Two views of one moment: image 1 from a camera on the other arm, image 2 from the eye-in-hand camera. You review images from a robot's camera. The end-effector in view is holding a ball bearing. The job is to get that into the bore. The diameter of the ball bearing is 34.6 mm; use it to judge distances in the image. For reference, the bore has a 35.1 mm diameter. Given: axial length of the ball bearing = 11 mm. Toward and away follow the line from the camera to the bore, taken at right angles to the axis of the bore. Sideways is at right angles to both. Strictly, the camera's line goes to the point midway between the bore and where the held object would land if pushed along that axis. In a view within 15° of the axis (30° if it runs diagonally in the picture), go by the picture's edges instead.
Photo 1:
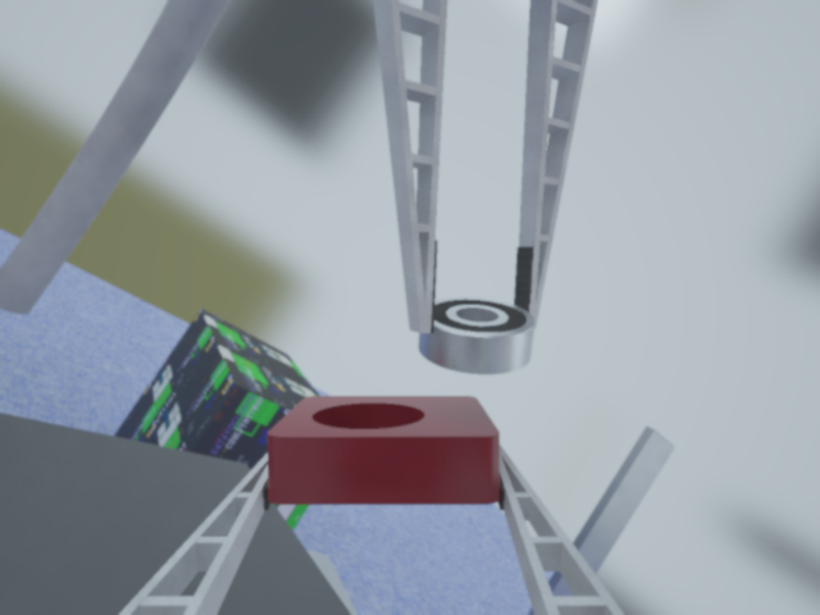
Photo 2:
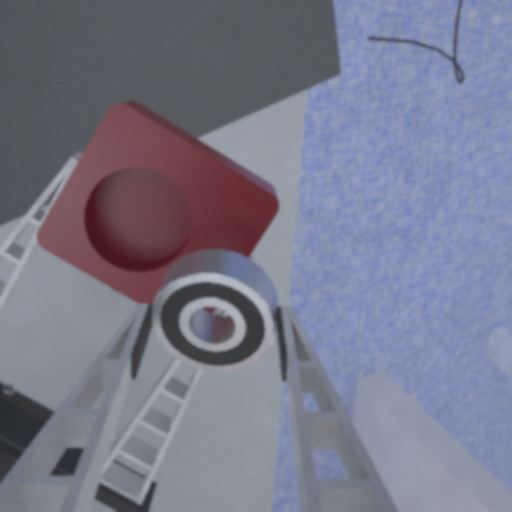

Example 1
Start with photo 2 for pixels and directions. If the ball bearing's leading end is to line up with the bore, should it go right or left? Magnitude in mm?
left, 31.8 mm
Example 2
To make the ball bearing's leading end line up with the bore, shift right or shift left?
left
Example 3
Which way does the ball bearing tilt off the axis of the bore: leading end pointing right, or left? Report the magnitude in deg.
right, 1°
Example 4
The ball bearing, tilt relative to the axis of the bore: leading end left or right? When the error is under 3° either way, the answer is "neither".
neither
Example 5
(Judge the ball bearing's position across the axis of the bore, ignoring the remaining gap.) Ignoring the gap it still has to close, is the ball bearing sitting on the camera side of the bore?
No
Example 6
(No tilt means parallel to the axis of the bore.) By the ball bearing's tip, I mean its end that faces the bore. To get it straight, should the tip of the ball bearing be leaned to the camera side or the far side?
Lean it 18° to the far side.
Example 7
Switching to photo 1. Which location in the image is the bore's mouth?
(369, 414)
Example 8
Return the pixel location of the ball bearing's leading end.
(474, 349)
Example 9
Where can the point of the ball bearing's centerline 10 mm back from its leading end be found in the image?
(476, 319)
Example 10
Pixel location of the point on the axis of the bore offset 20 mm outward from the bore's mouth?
(368, 350)
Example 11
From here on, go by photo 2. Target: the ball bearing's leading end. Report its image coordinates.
(219, 298)
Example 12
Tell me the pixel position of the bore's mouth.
(138, 220)
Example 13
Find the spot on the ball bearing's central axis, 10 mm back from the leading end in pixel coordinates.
(213, 321)
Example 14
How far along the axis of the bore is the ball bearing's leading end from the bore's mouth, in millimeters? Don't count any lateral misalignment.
20.6 mm
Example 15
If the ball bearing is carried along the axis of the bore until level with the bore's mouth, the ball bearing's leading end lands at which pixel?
(222, 274)
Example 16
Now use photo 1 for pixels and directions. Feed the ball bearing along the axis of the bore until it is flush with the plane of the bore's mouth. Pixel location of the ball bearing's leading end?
(473, 415)
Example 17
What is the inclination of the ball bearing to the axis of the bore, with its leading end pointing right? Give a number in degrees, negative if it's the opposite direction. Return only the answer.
-3
